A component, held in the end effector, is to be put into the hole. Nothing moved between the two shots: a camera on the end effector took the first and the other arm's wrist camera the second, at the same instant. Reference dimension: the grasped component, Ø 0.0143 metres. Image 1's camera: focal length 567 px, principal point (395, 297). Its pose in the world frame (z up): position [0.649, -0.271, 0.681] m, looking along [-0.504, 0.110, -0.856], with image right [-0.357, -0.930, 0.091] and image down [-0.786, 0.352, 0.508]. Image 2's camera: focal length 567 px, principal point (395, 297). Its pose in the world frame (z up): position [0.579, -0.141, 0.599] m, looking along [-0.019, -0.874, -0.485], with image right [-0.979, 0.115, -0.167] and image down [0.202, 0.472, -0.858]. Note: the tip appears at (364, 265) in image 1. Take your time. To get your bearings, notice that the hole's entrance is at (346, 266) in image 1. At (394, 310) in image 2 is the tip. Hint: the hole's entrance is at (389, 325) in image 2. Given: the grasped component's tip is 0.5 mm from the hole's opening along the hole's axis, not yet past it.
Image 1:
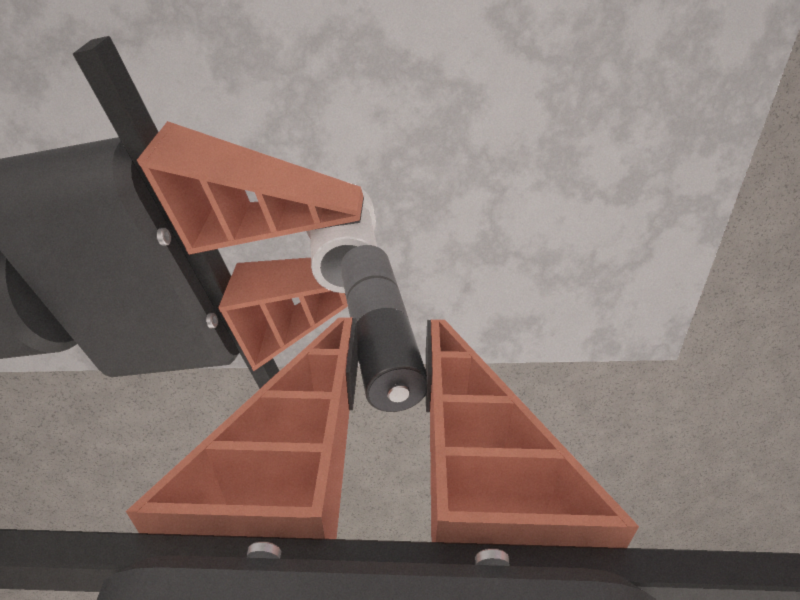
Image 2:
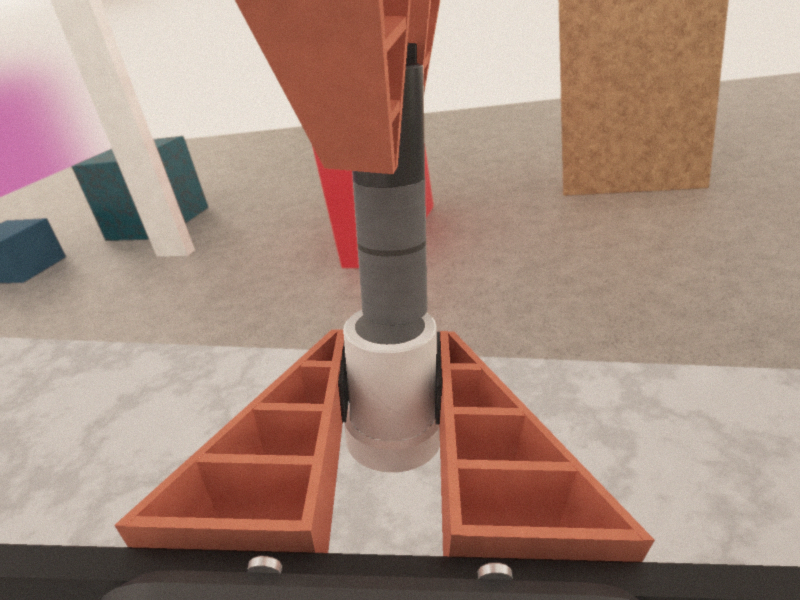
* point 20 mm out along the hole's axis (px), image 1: (352, 310)
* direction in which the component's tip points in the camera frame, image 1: [-0.19, -0.59, 0.79]
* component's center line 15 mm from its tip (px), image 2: (392, 246)
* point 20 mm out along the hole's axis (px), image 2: (386, 237)
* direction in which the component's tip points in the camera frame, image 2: [0.04, 0.90, 0.43]
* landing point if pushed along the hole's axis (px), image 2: (394, 312)
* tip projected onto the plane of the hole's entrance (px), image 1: (364, 264)
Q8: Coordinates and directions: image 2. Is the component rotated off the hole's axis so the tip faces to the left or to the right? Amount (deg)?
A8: 1° right
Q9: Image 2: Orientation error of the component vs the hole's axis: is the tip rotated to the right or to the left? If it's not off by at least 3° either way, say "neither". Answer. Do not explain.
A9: neither
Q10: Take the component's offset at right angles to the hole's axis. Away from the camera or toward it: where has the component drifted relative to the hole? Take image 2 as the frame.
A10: Away from it
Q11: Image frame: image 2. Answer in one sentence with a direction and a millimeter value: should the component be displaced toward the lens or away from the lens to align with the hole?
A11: It should be displaced 5.2 mm toward the lens.
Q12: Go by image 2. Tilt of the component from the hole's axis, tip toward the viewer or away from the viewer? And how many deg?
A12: 3° toward
